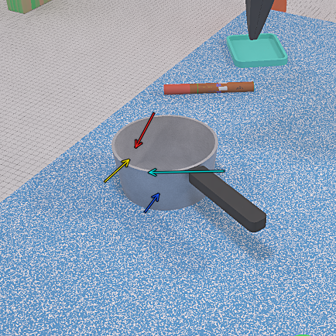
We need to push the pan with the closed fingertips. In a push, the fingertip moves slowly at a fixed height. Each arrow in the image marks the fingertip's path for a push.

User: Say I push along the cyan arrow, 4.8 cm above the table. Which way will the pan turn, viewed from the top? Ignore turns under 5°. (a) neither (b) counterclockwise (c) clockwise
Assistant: c
